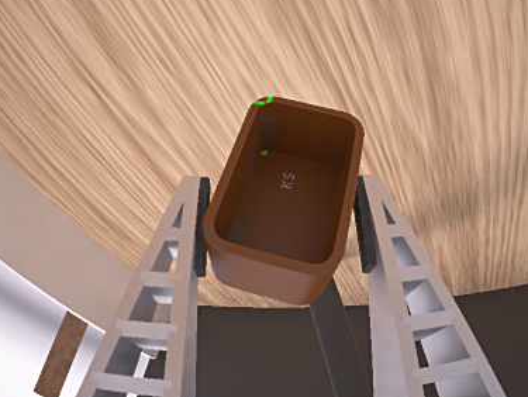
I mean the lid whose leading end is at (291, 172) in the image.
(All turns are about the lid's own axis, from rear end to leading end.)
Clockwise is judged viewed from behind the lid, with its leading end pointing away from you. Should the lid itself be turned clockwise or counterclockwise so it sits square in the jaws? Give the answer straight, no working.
Clockwise
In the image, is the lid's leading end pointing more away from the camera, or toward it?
Toward
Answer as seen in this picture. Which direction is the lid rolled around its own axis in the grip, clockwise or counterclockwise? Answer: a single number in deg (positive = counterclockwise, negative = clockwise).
-17
